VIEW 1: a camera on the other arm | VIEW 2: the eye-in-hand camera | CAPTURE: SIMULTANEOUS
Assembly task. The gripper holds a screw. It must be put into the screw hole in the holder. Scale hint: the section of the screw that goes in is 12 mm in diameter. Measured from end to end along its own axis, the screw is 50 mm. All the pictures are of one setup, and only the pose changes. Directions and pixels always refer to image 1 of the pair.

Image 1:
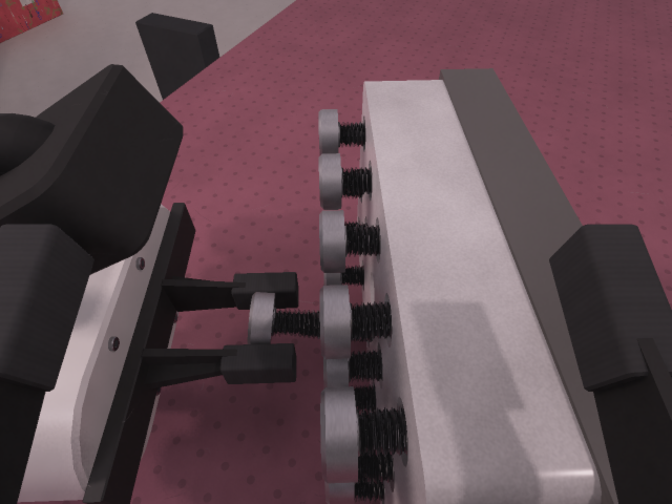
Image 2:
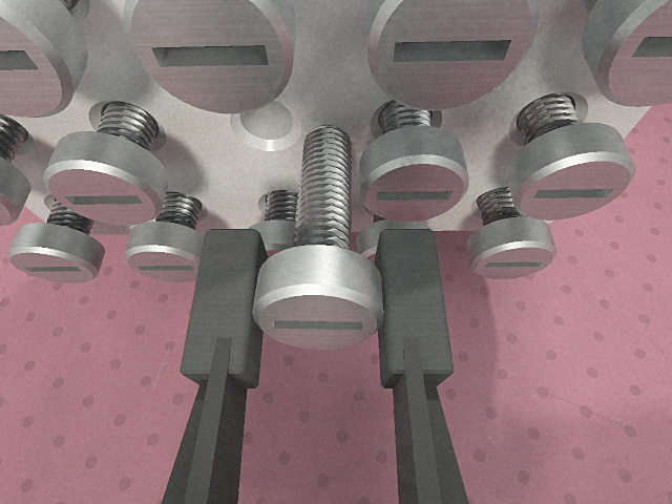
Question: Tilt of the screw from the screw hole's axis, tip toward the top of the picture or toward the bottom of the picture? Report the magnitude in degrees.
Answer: 5° down
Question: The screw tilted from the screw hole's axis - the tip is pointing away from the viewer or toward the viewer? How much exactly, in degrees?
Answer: 7° away
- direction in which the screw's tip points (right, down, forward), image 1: [0.99, 0.09, 0.12]

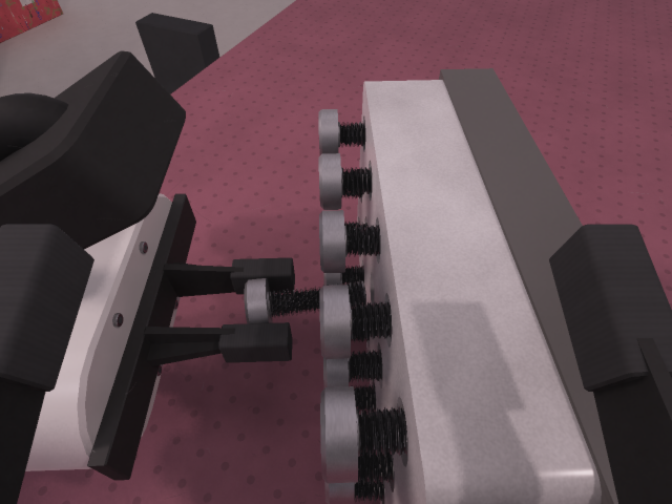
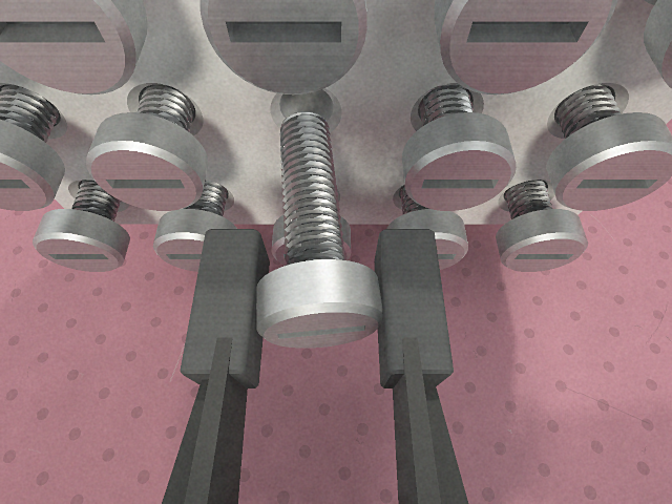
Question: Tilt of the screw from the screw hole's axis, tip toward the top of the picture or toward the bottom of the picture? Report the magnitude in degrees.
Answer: 5° up
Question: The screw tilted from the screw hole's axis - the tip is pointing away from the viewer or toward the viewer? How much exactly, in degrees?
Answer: 3° away
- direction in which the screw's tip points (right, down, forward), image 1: [0.99, -0.11, 0.08]

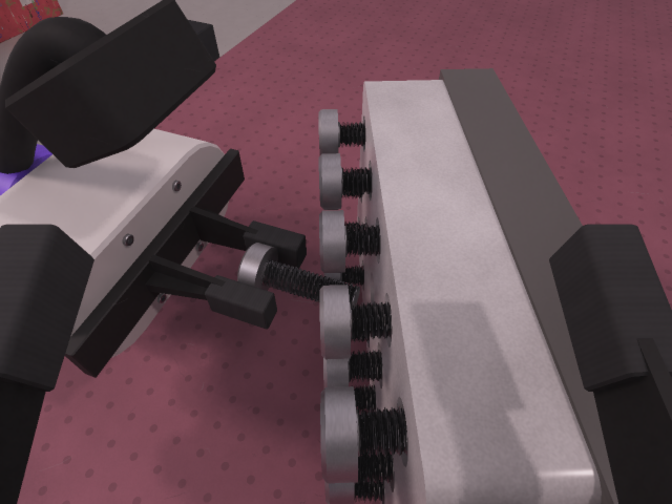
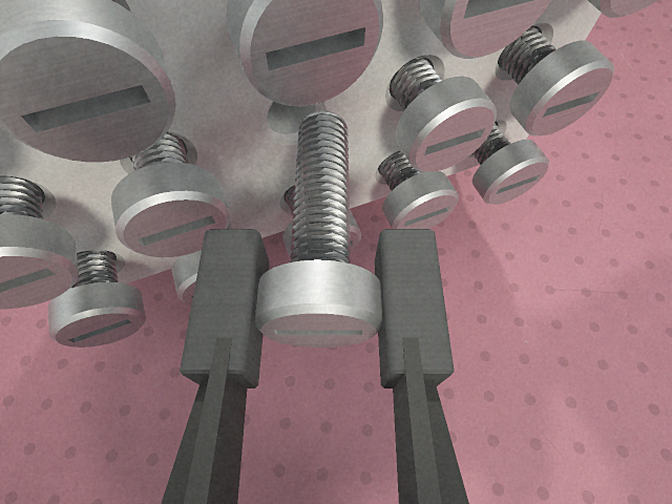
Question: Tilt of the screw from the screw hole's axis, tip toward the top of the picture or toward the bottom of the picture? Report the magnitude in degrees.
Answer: 18° down
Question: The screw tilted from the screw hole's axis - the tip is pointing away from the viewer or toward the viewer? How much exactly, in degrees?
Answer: 11° toward
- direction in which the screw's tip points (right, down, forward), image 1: [0.94, 0.27, -0.20]

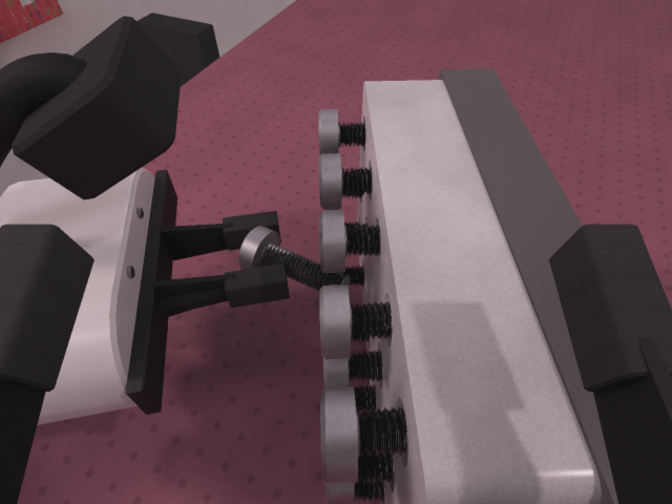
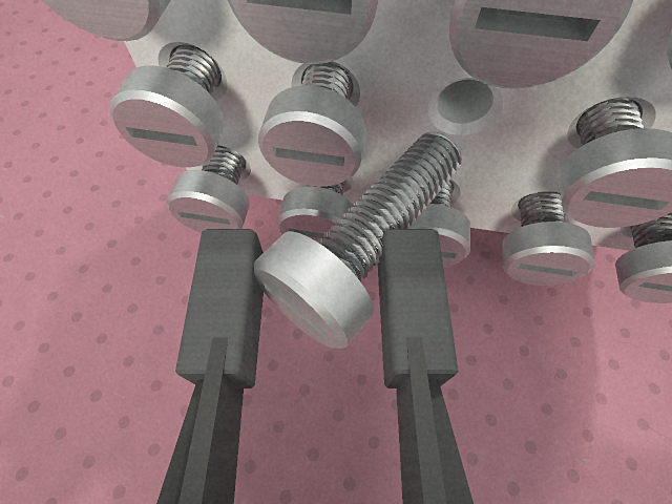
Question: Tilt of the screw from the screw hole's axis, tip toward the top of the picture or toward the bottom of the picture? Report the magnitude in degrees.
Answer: 25° down
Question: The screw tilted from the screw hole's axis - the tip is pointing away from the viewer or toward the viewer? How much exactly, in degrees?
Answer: 17° toward
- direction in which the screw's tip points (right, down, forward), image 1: [0.88, 0.36, -0.30]

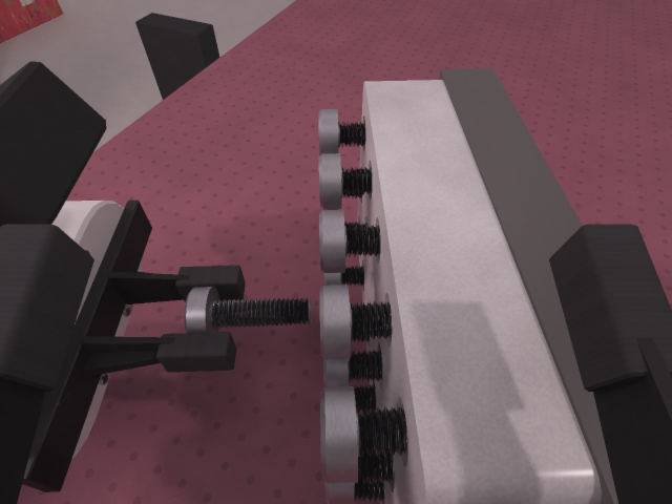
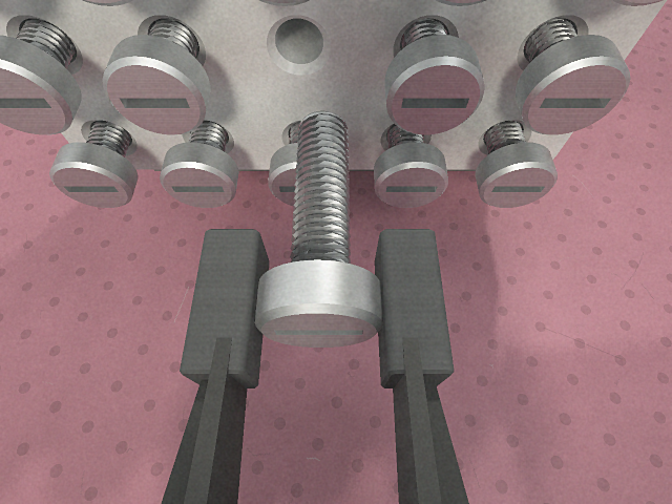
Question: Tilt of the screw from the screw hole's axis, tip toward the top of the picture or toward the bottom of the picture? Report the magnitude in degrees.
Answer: 0°
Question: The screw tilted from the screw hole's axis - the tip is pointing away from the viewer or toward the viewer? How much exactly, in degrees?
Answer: 0°
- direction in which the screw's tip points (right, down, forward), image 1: [1.00, -0.03, 0.02]
